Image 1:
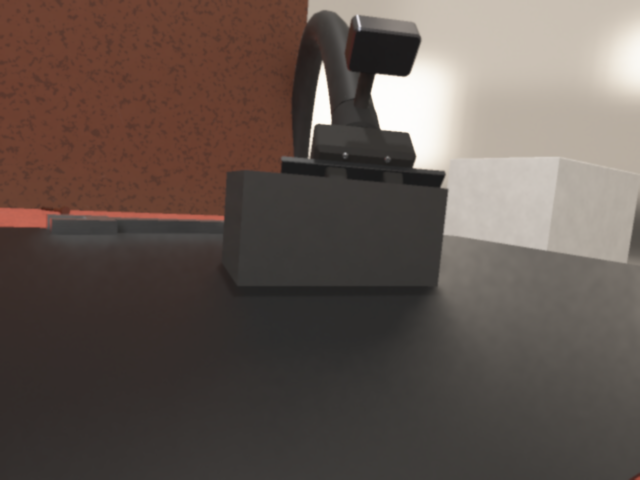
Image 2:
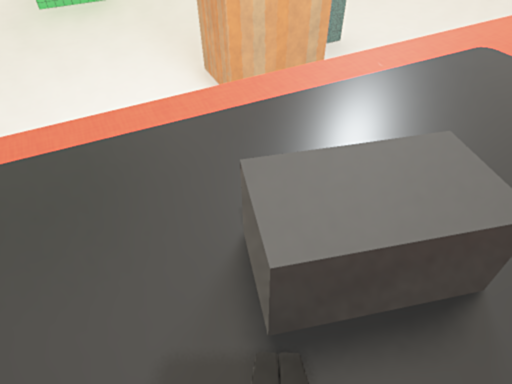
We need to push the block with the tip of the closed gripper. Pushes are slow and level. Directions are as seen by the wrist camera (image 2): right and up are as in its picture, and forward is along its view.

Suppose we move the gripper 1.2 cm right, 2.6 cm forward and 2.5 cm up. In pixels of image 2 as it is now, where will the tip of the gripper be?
(299, 283)

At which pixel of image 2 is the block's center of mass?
(364, 226)

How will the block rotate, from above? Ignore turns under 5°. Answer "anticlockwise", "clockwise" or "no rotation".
clockwise

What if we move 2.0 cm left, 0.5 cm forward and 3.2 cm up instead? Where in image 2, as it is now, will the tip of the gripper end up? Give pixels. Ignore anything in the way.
(228, 280)
